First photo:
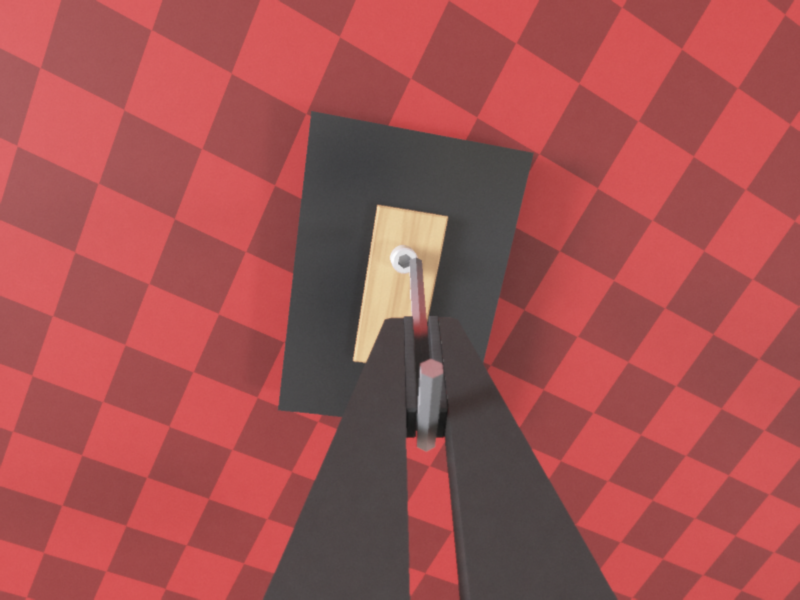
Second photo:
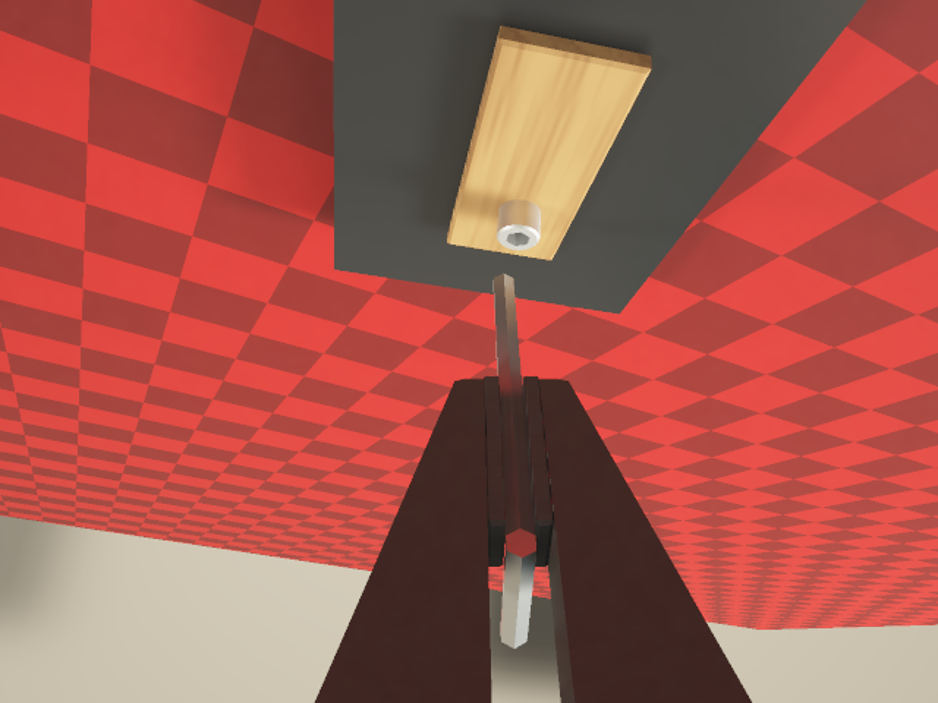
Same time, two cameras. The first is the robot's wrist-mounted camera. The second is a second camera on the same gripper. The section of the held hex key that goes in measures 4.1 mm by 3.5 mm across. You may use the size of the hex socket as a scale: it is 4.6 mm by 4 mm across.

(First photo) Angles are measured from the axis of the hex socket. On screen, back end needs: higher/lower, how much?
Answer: Higher, 24°

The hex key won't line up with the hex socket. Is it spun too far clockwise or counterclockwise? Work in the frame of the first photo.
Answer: It's spun 11° too far counterclockwise.

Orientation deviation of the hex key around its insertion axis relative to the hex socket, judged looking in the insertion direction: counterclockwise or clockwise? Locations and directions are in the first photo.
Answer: counterclockwise

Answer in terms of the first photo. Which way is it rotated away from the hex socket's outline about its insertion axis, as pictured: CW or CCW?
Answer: CCW

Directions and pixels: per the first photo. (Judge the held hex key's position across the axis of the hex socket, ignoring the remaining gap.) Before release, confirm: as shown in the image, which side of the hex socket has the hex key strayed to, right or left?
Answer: Right

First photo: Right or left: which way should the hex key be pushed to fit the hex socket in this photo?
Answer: It should be pushed to the left.

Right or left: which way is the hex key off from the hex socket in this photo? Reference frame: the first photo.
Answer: It's off to the right.

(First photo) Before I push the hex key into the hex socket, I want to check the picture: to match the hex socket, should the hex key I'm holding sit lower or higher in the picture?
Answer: lower

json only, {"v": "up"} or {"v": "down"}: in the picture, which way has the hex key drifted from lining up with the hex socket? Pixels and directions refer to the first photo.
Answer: {"v": "up"}

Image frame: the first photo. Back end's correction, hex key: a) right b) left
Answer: a

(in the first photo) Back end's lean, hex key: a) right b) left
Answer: b
